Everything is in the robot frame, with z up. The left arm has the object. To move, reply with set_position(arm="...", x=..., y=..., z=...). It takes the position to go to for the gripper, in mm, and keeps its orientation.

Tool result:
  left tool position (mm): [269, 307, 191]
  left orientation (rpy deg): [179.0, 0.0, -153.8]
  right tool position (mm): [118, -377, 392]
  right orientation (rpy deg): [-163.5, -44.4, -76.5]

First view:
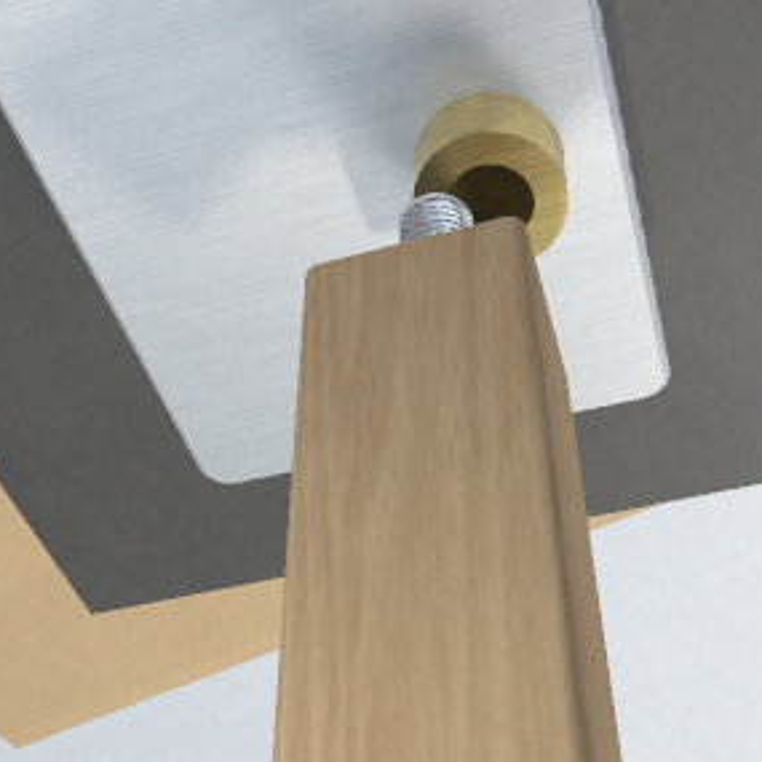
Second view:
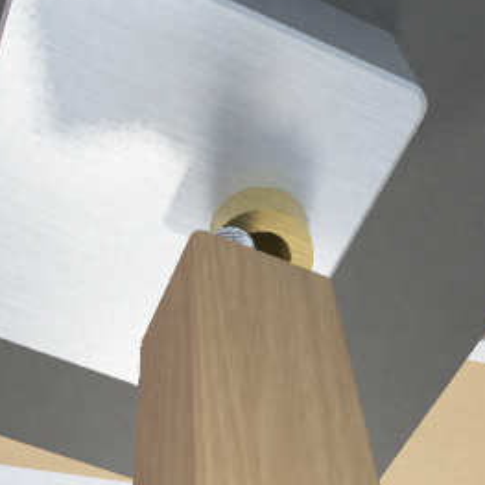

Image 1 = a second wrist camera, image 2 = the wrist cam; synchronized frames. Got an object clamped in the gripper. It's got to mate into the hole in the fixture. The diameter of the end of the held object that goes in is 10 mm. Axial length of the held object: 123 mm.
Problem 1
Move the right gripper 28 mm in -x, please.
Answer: set_position(arm="right", x=90, y=-377, z=392)

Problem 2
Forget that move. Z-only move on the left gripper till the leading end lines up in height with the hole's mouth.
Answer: set_position(arm="left", x=269, y=307, z=188)

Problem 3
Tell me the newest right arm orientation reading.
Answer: [-163.5, -44.4, -76.5]
